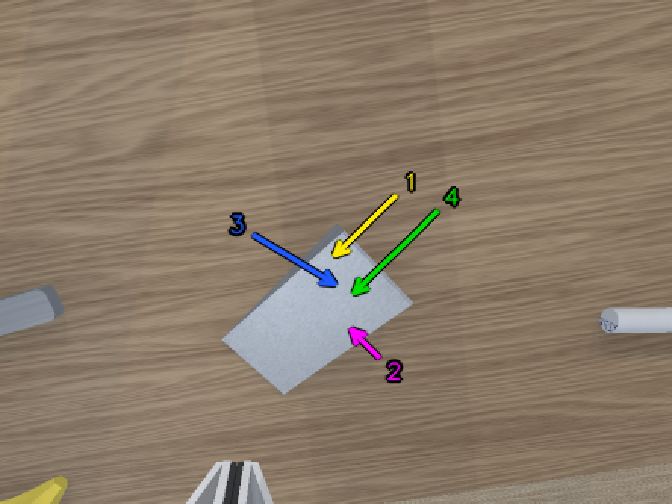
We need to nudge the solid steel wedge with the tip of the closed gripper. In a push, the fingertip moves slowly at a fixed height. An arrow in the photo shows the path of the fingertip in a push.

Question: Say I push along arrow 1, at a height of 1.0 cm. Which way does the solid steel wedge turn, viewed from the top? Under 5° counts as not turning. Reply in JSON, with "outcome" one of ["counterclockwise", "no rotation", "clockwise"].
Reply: {"outcome": "counterclockwise"}
